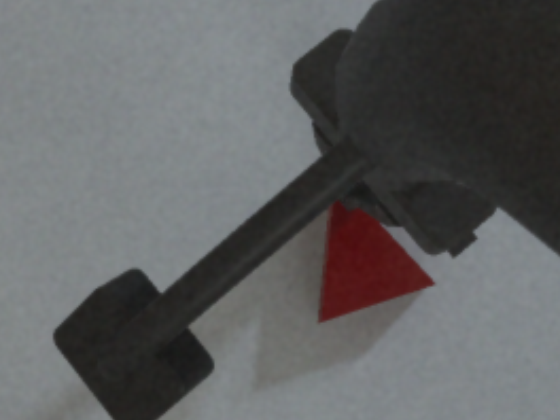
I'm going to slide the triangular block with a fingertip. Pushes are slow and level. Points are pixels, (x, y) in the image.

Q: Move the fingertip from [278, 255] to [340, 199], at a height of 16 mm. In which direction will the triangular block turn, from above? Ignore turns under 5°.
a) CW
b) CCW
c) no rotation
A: a
